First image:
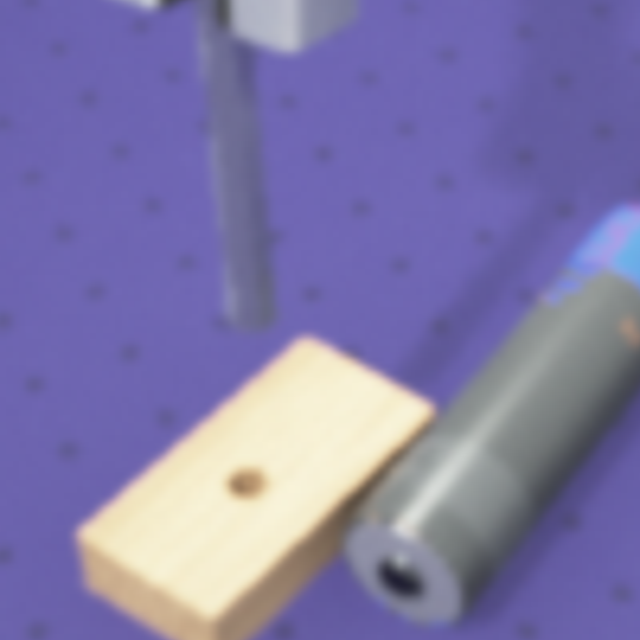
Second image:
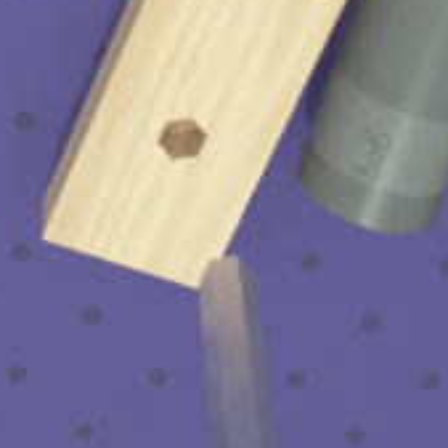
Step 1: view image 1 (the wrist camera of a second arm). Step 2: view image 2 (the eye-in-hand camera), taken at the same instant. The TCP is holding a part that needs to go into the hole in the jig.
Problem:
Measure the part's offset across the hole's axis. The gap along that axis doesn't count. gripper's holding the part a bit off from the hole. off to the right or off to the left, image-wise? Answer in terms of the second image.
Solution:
to the right
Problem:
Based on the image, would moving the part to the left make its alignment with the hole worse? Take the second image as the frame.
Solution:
No
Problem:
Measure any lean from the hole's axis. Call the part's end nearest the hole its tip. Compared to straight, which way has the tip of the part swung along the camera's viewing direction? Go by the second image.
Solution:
Away from the camera
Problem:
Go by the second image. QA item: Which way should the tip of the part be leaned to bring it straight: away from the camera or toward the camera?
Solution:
The tip should be leaned 2° toward the camera.
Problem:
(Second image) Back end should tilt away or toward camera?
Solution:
away
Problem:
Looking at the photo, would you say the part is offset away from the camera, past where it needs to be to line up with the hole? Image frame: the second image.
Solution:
Yes
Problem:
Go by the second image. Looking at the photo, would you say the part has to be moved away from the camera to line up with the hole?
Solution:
No
